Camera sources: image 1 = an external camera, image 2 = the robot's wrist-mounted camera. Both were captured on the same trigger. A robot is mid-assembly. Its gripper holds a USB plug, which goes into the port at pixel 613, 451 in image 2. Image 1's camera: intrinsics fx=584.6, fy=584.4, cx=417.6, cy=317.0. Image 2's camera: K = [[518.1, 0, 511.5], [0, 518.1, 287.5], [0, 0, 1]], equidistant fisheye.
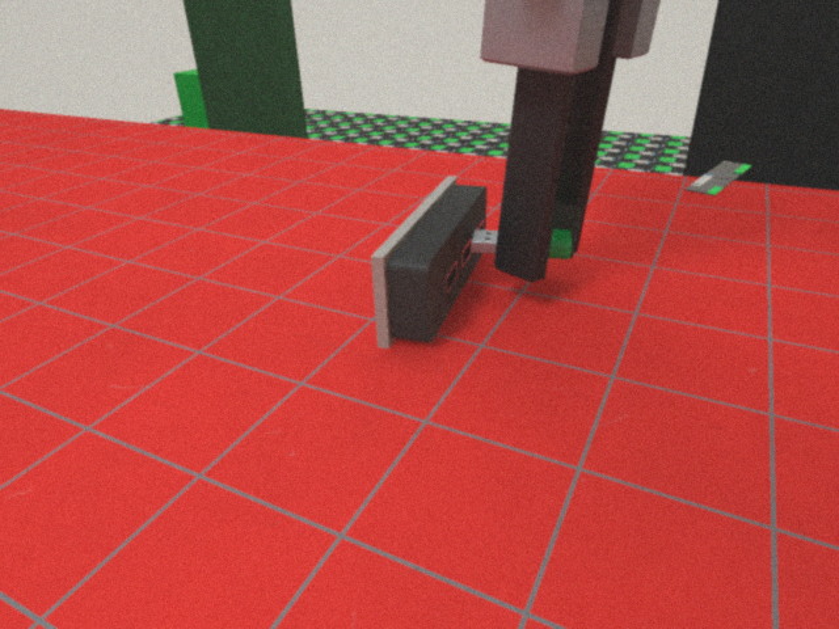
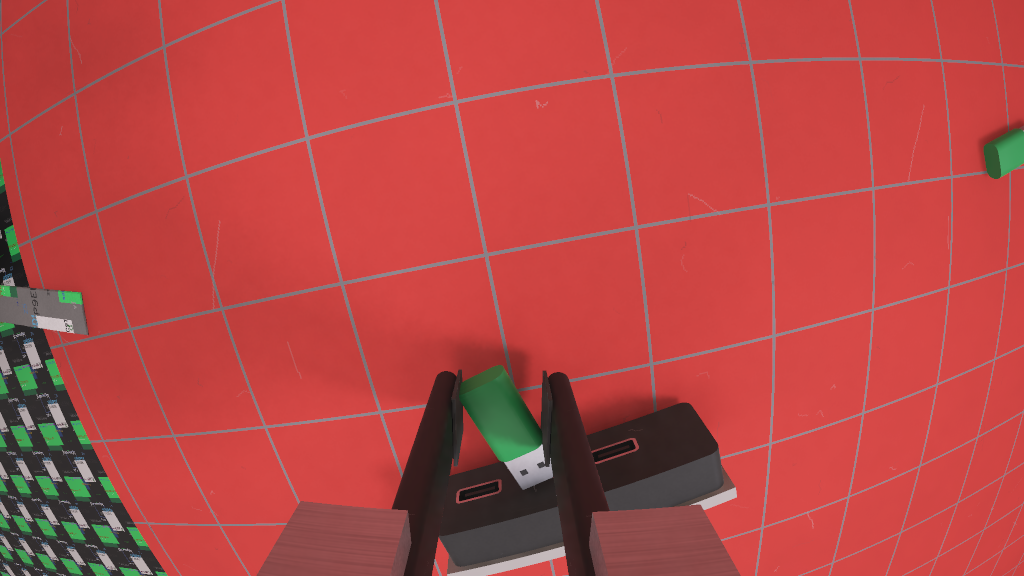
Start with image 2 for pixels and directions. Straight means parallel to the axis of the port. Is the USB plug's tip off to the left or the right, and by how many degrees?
The right, 9°

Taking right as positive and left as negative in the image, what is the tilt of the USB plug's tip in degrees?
9°

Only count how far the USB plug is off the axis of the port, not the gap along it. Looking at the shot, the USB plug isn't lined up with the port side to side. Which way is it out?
Left

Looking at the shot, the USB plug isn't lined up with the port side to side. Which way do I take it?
Right

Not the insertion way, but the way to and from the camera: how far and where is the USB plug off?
3 mm too close to the camera

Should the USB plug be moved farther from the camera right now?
Yes

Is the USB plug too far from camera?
No
